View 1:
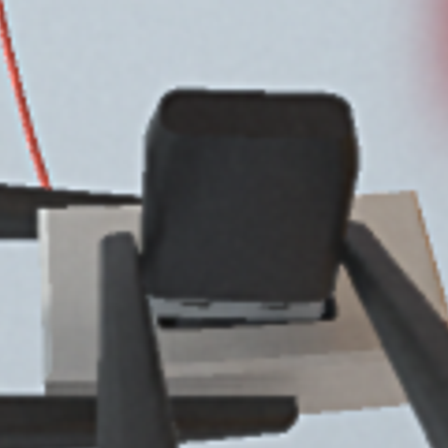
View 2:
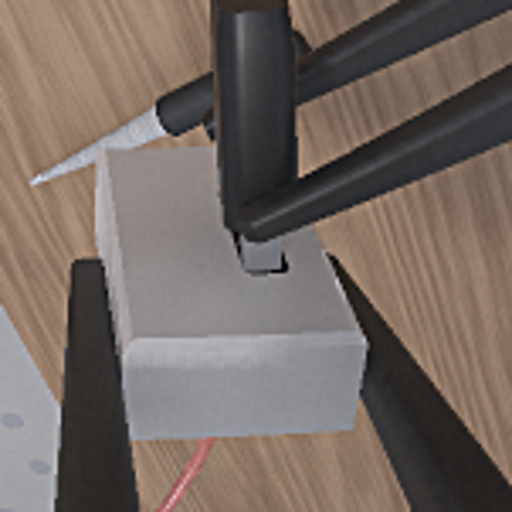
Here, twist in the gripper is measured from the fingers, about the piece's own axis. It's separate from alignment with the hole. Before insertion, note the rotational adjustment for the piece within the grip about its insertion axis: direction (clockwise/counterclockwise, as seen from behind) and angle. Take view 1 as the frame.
Counterclockwise, 6.3°

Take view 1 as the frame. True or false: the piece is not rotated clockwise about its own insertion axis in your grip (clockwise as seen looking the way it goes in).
False

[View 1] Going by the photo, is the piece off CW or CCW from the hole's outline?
It's off 6.3° CW.

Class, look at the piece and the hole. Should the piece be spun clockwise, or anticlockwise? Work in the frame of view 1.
anticlockwise

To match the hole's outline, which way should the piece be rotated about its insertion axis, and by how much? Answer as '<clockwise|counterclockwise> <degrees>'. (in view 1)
counterclockwise 6.3

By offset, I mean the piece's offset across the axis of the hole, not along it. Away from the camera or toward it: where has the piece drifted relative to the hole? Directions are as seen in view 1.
Toward it

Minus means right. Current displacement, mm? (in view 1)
2.2 mm

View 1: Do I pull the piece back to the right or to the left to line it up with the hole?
right

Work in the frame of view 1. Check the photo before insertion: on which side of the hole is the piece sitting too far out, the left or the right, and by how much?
The left, 2.2 mm

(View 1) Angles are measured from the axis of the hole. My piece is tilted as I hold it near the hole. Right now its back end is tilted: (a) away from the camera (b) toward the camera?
a

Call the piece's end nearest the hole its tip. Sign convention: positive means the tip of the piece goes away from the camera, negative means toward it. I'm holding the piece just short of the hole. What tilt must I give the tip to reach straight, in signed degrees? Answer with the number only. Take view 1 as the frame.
5.6
